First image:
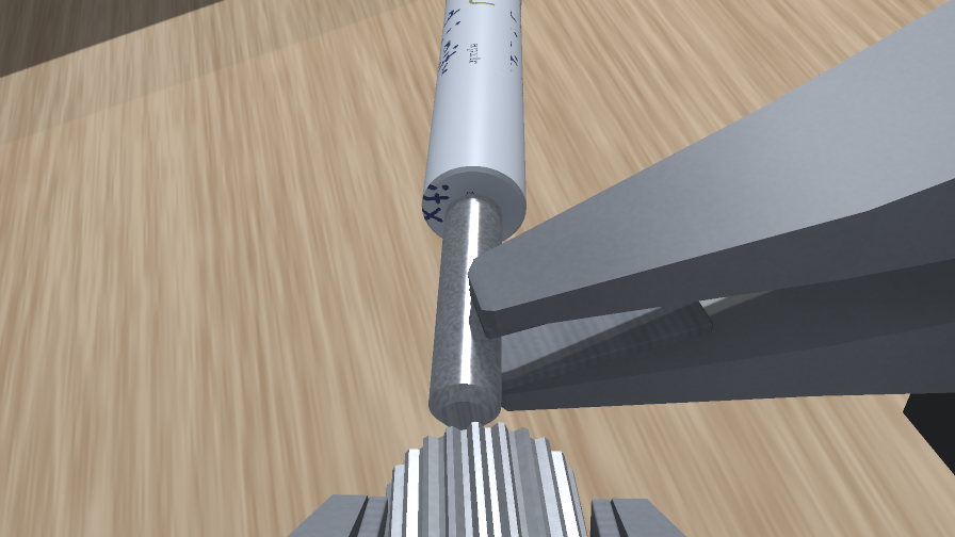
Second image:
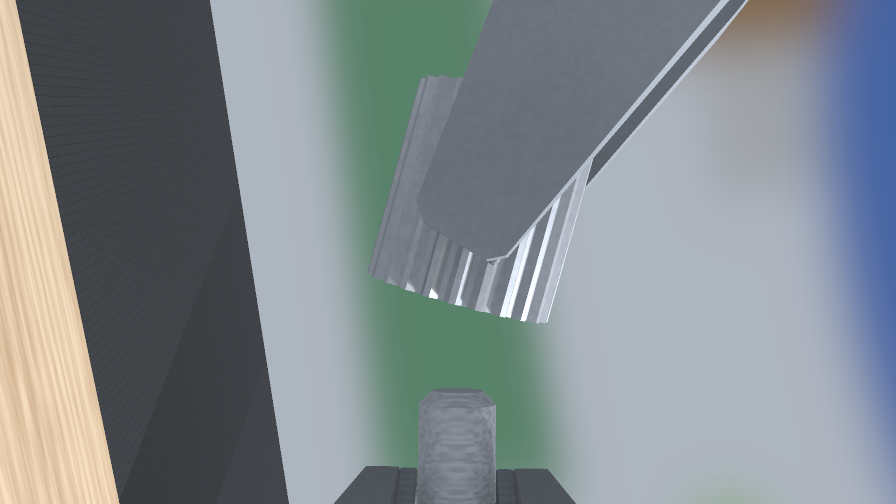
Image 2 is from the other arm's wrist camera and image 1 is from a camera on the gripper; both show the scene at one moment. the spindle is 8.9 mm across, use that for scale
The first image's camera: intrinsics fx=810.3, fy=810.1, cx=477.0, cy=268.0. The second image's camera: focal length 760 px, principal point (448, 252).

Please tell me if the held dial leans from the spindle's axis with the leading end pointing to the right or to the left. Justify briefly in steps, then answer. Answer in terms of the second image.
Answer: Leading end at (457, 296)
10 mm back along its center line: (480, 211)
If it were straight, that would be at (458, 208)
The difference has a component of 22.4 px to the right
At about 8.78 px/mm, that's 22.4 / 8.78 = 2.6 mm
Its tail end leans asin(2.6 / 10) = 15° that way, so its leading end points to the left
Answer: left

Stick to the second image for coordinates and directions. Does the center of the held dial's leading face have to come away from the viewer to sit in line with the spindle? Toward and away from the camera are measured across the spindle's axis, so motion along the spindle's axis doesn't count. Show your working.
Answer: The second image: leading end at (457, 296), spindle at (457, 390)
The first image: leading end at (481, 496), spindle at (464, 416)
Let g be the gap along the axis, d the offset away from the second image's camera, and s the offset to the right in the second image
s ≈ -0.2 mm
In the second image it looks 10.5 mm out along the axis: 0.99 g + 0.1 d = 10.5
In the first image it looks 2.3 mm across the axis (right is positive): -0.99 d - 0.14 s = 2.3
Solving: g = 10.8 mm, d = -2.3 mm
Answer: yes

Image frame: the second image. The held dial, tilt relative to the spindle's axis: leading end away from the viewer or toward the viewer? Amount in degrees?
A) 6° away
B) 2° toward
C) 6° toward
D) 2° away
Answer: A
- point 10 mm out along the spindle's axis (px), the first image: (460, 490)
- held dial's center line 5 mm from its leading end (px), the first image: (484, 531)
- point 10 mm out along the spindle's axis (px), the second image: (458, 303)
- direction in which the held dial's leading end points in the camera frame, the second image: [-0.27, 0.96, 0.03]
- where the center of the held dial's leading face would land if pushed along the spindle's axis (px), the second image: (456, 392)
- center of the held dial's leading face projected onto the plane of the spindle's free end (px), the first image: (483, 416)
